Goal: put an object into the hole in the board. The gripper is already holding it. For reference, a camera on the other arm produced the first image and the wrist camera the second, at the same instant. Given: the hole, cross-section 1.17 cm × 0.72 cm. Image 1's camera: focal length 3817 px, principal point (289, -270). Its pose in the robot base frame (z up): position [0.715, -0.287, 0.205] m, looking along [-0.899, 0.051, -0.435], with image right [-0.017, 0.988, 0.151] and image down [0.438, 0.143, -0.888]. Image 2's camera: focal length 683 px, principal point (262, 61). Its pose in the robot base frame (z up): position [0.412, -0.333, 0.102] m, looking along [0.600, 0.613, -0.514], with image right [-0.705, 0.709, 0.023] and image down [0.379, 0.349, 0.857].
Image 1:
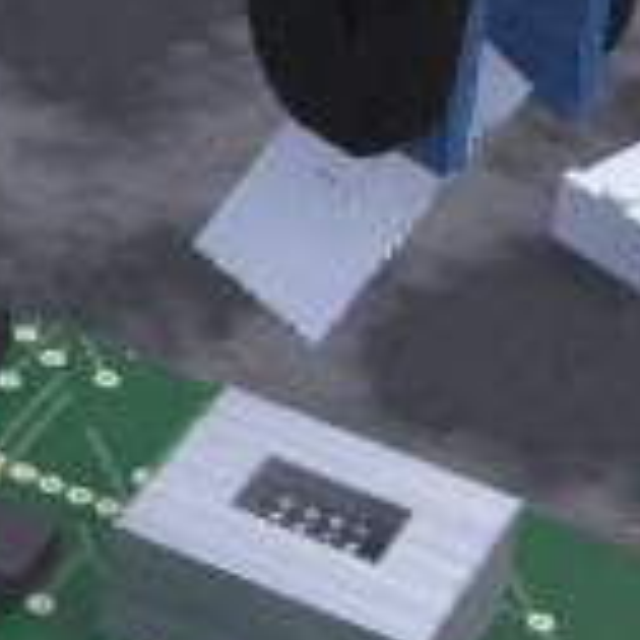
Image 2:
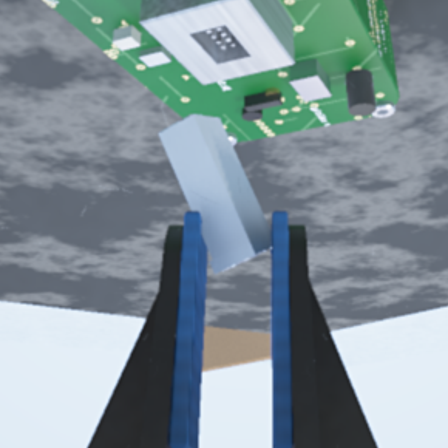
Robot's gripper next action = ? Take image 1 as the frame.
Swing the object's rear end 25° to the left and 11° toward the viewer, pivoting on its tip. Move the object 6.9 mm to the right. Then guide it straight in.
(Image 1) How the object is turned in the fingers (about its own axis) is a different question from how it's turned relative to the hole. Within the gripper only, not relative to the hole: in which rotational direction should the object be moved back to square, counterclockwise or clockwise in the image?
Clockwise
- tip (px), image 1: (264, 284)
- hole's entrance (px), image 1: (321, 508)
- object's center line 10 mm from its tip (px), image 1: (346, 178)
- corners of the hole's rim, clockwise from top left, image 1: (268, 454), (414, 511), (376, 564), (228, 505)
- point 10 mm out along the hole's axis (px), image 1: (343, 396)
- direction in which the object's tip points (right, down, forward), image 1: [-0.57, 0.78, 0.25]
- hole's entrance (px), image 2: (221, 45)
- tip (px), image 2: (189, 124)
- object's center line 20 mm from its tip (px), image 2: (240, 239)
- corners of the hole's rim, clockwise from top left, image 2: (188, 34), (225, 24), (251, 56), (217, 64)
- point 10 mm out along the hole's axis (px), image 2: (220, 93)
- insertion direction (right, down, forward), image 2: [-0.02, -0.86, 0.51]
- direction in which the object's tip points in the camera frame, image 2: [-0.42, -0.87, 0.26]
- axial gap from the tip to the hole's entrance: 18.3 mm
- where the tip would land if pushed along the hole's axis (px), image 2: (193, 30)
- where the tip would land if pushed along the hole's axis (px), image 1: (227, 493)
